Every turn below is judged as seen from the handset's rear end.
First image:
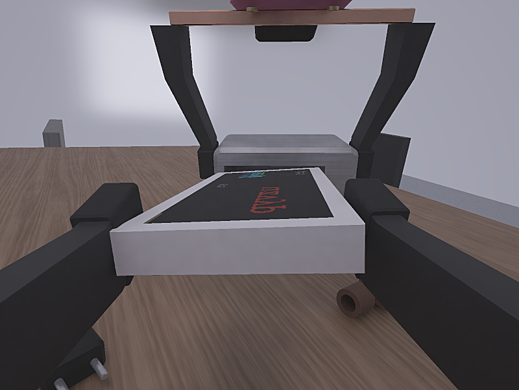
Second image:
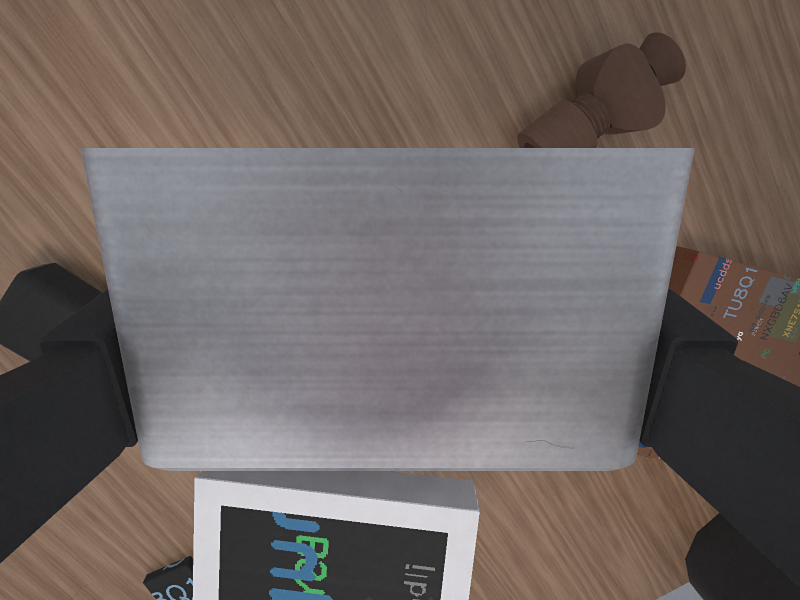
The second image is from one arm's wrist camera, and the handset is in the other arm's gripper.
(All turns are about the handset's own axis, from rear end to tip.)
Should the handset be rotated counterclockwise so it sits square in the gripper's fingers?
No
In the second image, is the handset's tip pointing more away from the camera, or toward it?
Toward
